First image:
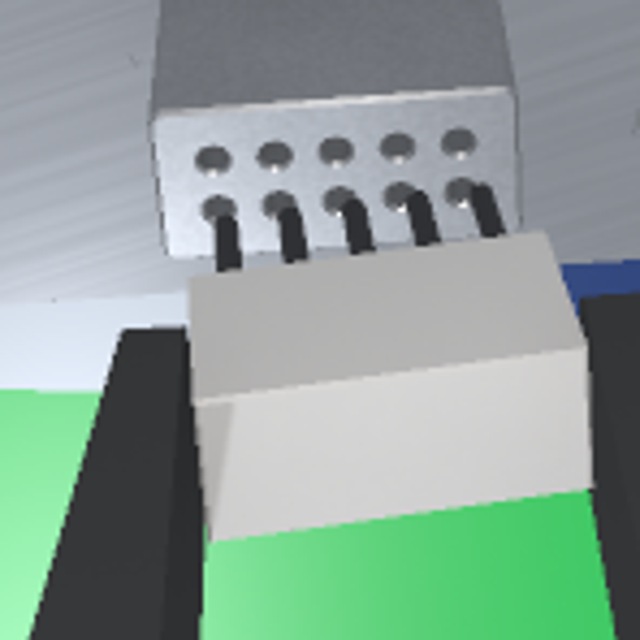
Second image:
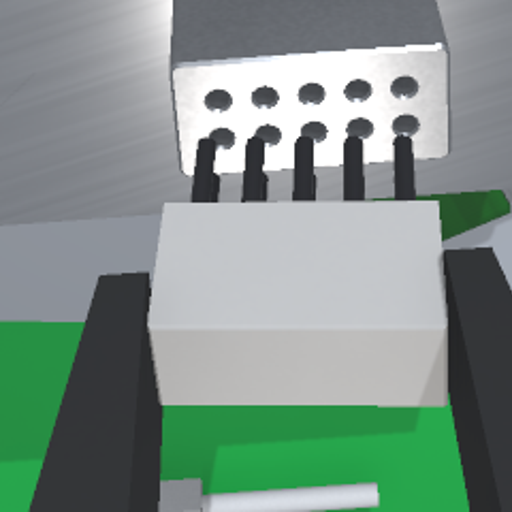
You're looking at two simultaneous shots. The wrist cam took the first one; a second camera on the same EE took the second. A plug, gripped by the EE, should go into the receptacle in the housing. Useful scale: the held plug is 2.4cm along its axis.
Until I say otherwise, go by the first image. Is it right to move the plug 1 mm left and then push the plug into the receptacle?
Not yet. Tilt the plug's rear end 4.8° left and 7.5° away from the camera, pivoting on its leading end. Then make that move, and push it straight in.
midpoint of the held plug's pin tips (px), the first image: (356, 238)
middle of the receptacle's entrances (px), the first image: (338, 176)
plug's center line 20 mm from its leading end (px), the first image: (389, 404)
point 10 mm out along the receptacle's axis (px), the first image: (341, 261)
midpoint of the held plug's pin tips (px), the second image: (305, 160)
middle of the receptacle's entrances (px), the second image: (312, 113)
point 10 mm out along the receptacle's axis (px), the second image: (318, 174)
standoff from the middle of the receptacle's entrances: 8 mm
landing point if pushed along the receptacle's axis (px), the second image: (301, 114)
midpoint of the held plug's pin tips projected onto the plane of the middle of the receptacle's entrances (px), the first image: (352, 175)
